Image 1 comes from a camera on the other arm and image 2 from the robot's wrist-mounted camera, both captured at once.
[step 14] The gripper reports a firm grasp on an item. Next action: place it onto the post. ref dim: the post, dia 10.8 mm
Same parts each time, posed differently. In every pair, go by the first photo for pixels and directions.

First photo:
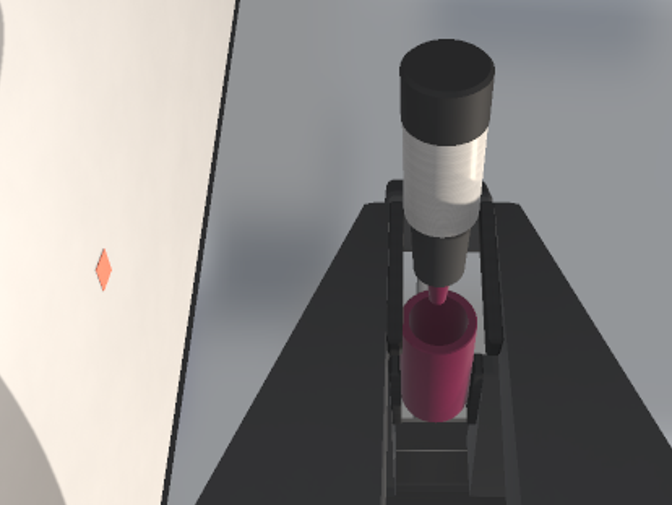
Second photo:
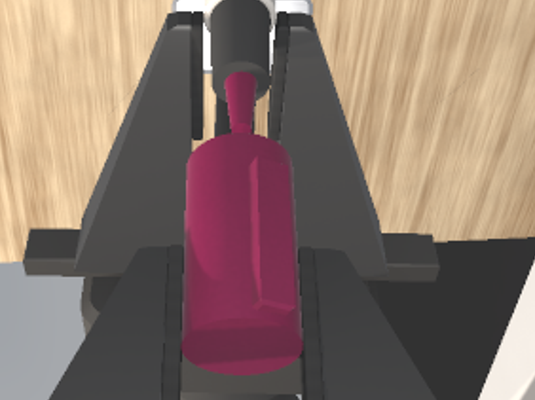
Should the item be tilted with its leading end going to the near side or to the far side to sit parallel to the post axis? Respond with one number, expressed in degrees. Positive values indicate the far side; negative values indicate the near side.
0.4
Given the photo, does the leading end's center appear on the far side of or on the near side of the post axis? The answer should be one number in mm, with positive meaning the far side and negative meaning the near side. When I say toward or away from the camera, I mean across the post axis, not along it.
-0.2
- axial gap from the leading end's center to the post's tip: 7.6 mm

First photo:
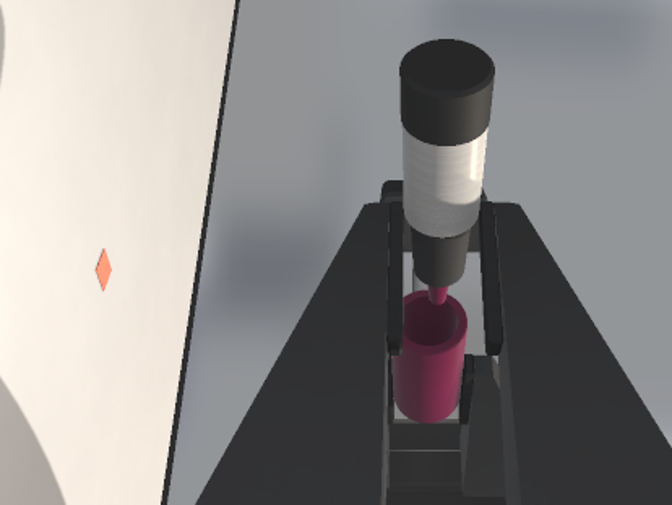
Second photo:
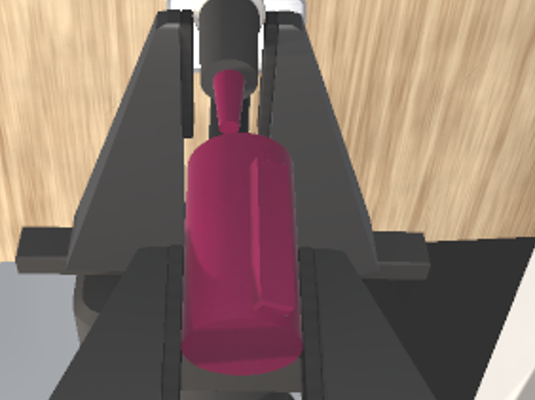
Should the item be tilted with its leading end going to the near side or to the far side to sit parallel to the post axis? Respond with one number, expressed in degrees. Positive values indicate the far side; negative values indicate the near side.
0.0
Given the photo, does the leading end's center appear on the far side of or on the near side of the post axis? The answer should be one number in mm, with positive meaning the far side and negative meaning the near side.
0.0
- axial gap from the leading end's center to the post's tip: 8.3 mm

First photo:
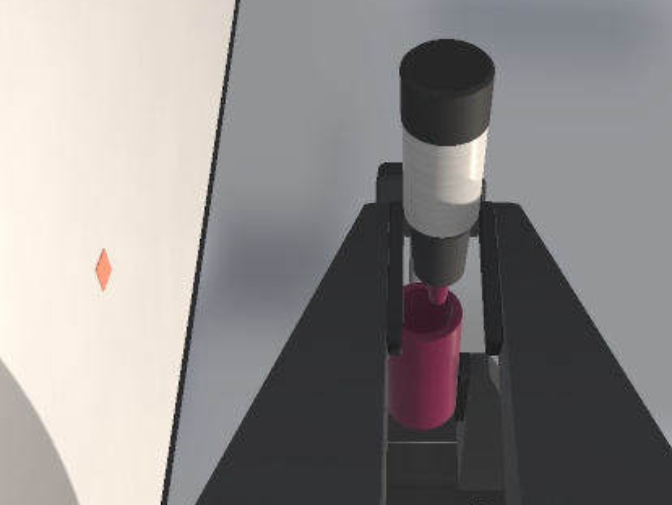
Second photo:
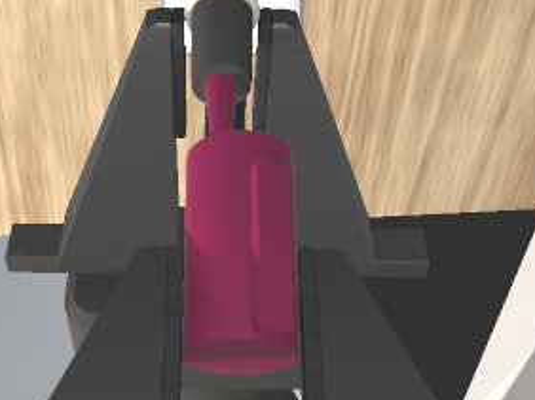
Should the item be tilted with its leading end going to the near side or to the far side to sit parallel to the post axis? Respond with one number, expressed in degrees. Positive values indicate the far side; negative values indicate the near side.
-7.4
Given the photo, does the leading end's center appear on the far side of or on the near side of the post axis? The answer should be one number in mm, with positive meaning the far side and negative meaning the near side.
0.0
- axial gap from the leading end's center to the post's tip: 4.5 mm

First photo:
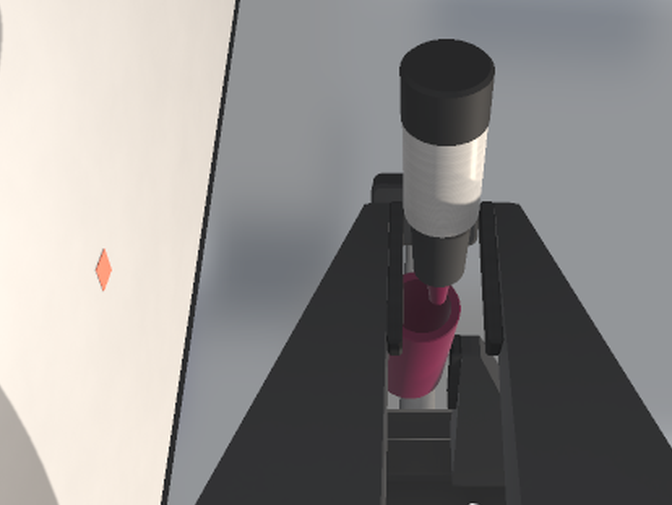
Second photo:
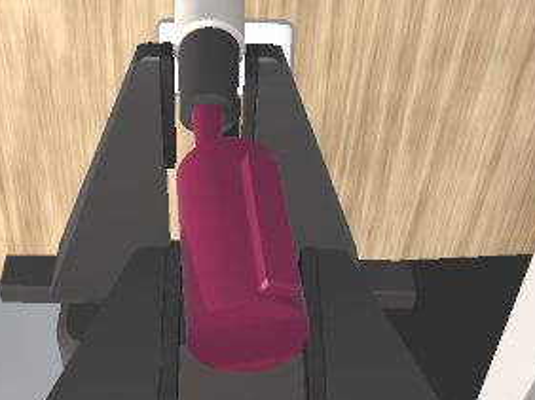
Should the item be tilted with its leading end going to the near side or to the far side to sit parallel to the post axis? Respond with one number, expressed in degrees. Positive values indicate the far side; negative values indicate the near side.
6.6
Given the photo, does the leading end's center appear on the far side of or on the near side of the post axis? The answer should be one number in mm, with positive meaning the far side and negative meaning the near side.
0.1
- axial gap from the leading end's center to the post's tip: 2.9 mm

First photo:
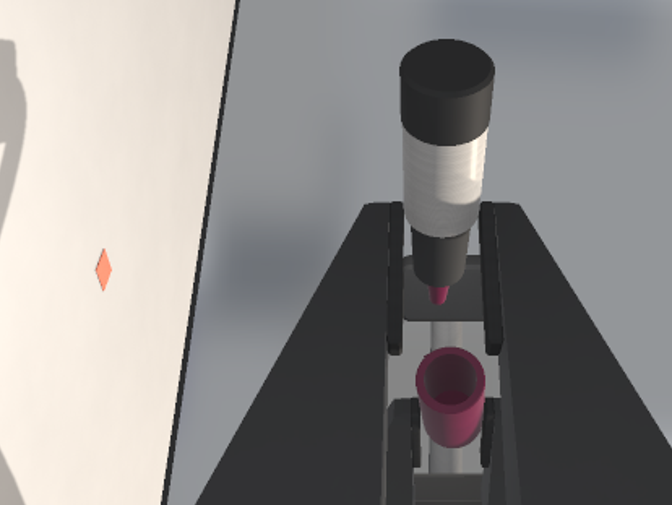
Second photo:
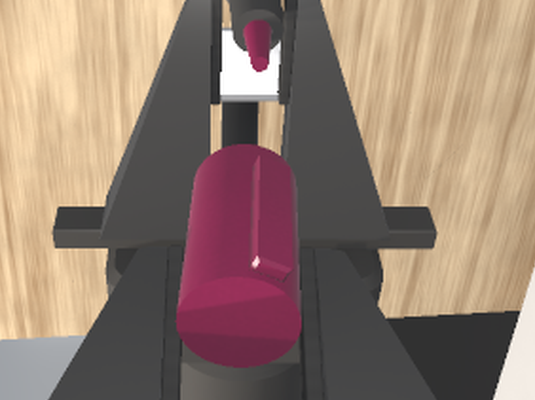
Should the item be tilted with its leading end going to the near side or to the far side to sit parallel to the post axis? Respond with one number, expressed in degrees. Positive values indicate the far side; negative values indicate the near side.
9.6
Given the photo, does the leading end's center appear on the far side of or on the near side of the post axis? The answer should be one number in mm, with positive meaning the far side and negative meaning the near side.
-1.0
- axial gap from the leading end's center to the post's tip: 31.0 mm
